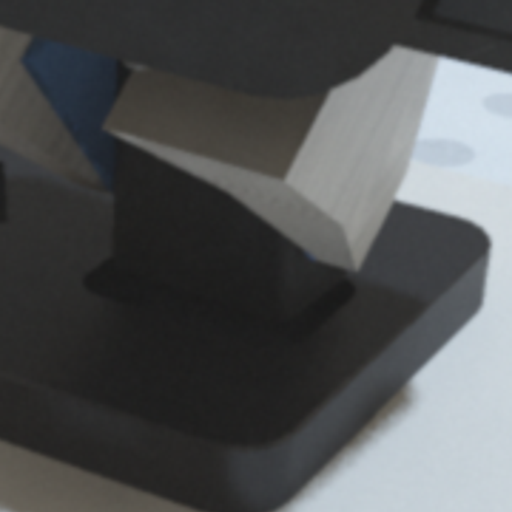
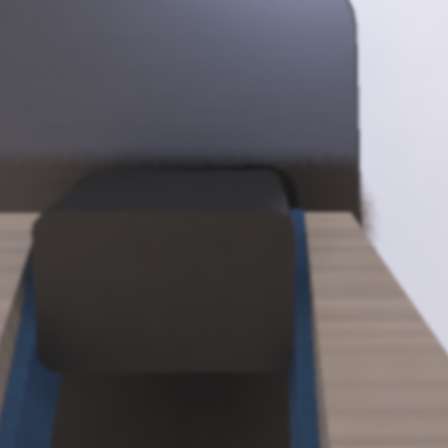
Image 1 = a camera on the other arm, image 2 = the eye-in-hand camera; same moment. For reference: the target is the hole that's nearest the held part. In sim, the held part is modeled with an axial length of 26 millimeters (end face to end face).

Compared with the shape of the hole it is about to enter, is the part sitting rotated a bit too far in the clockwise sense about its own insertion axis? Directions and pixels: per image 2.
Yes
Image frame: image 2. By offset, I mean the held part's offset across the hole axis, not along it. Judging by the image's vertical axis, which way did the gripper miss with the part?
Up
